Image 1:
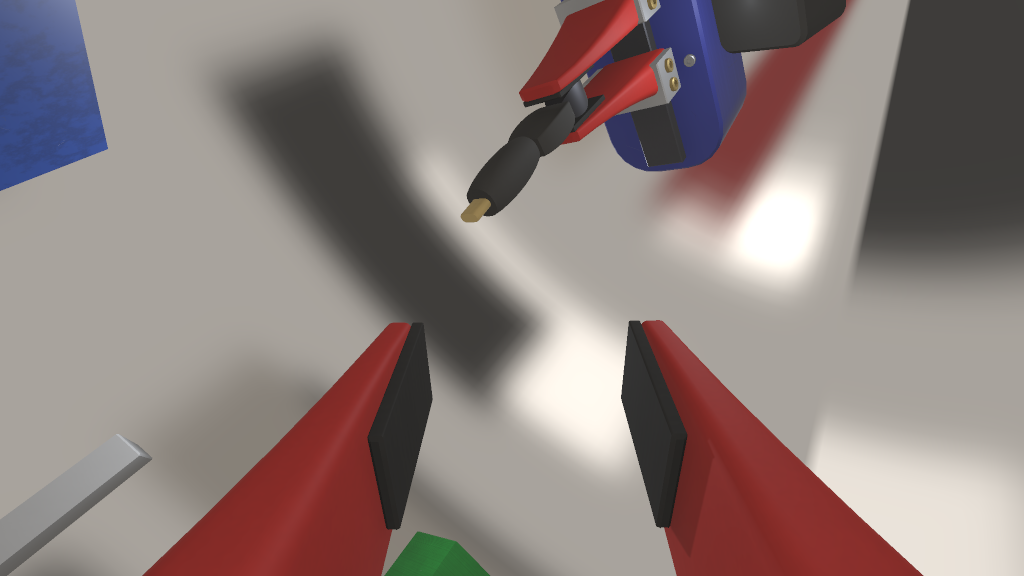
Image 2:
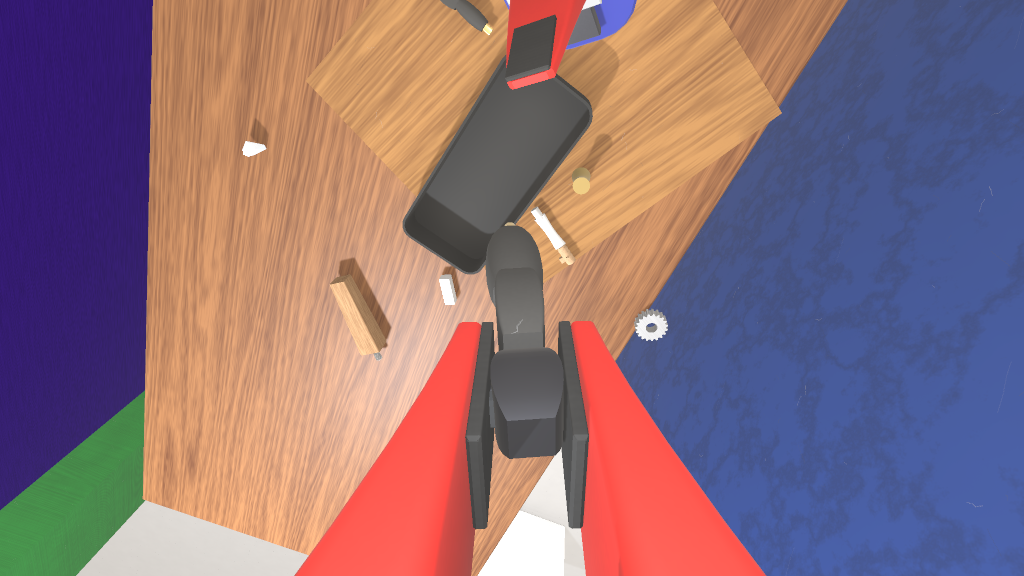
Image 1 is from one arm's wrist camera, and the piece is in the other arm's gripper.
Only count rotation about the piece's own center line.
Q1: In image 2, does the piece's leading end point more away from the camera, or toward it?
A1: Away
